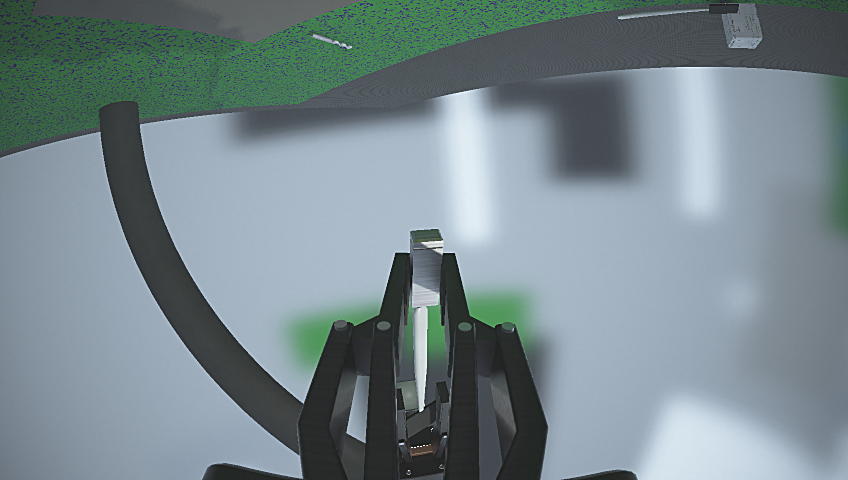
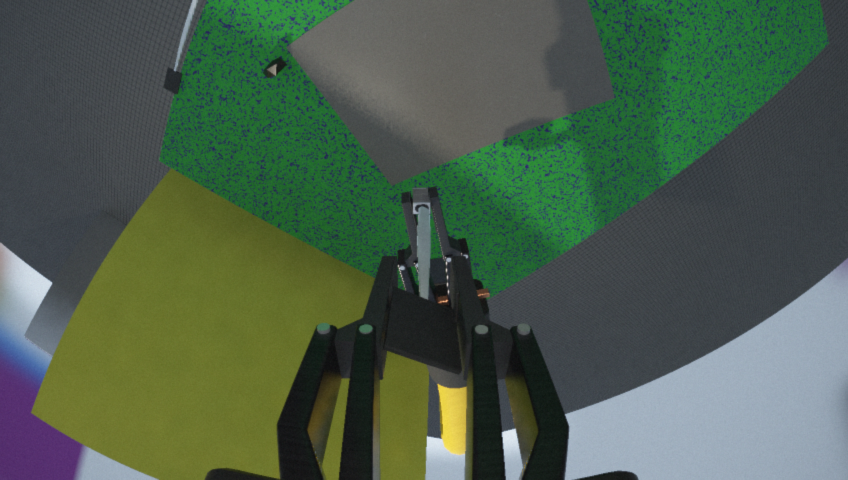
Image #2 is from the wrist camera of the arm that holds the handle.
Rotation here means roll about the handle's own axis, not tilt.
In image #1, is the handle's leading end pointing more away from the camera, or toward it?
toward
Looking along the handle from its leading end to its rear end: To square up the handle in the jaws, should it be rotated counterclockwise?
no
